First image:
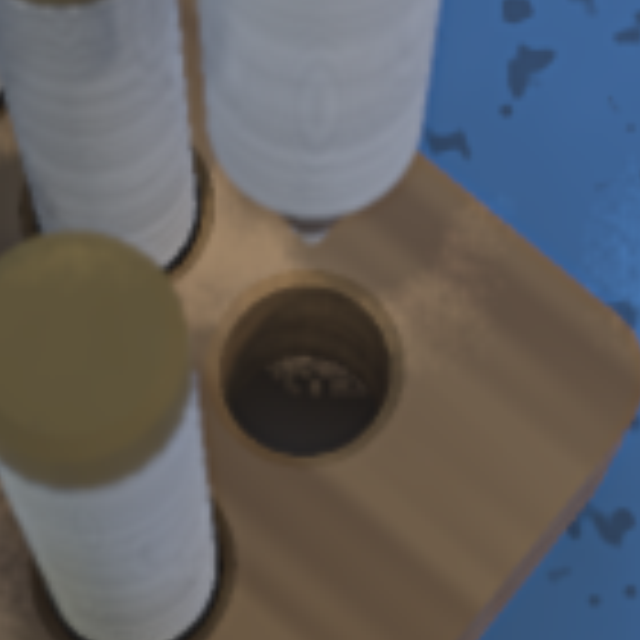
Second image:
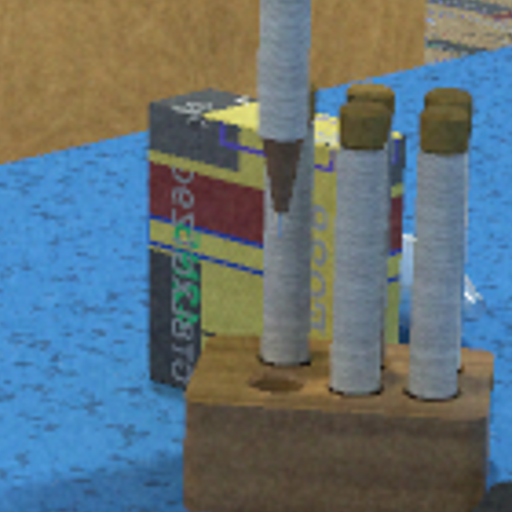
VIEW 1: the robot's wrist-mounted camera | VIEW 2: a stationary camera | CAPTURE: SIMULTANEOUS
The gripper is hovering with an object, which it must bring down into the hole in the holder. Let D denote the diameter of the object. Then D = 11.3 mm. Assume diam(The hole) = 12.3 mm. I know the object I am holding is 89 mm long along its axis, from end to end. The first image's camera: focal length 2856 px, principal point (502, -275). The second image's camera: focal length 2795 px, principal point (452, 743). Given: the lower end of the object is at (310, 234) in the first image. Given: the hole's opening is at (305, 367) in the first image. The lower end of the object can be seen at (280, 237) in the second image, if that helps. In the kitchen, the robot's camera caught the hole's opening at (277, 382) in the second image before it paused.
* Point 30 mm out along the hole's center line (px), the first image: (309, 255)
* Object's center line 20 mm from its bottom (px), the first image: (314, 133)
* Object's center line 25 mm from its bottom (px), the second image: (282, 127)
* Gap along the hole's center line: 35 mm
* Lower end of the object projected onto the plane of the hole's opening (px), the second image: (277, 382)
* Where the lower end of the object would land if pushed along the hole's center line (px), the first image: (306, 366)
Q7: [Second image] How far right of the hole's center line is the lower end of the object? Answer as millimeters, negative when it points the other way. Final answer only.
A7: 0
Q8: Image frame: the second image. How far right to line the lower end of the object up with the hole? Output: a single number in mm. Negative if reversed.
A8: 0
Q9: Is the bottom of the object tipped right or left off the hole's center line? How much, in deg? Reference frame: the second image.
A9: 0 degrees
